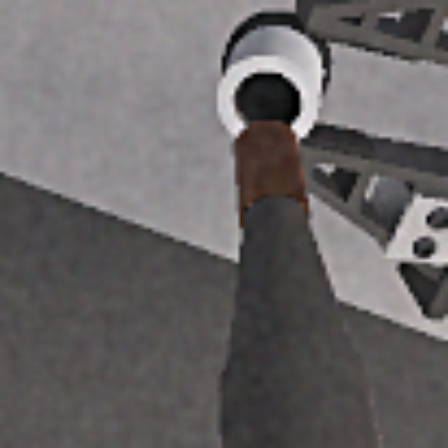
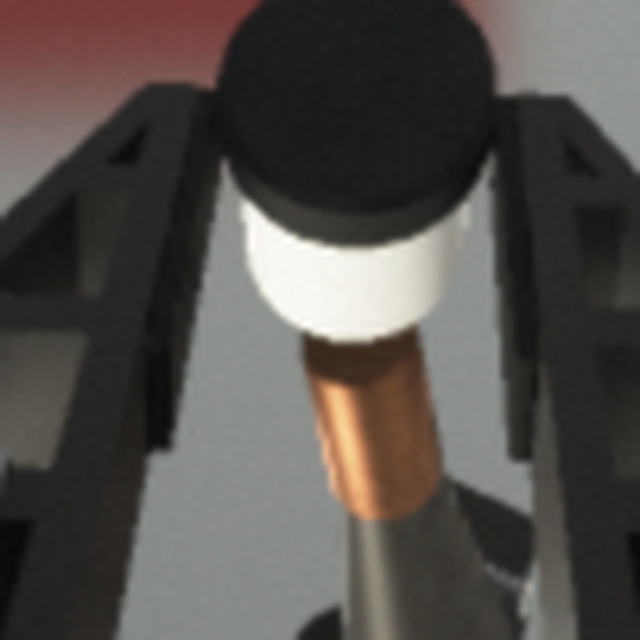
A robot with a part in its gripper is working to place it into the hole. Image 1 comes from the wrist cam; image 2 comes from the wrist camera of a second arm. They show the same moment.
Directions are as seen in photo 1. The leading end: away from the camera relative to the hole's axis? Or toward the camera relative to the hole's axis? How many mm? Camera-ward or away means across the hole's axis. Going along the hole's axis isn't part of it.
away, 1 mm
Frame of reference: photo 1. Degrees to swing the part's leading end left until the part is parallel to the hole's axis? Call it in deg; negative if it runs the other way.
-12
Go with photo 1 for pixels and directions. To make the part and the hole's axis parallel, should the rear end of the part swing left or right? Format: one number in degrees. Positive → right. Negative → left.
-12
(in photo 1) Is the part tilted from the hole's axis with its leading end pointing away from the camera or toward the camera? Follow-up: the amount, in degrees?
toward, 12 degrees
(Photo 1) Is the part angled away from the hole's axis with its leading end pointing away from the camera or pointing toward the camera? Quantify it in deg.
toward, 12 degrees
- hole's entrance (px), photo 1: [267, 102]
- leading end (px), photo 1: [266, 144]
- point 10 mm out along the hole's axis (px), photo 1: [262, 124]
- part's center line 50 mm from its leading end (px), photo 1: [292, 373]
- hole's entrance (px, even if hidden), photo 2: [355, 230]
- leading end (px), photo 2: [358, 333]
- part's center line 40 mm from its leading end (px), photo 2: [415, 590]
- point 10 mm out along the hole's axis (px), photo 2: [354, 284]
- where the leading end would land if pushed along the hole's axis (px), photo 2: [360, 247]
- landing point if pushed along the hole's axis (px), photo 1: [274, 107]
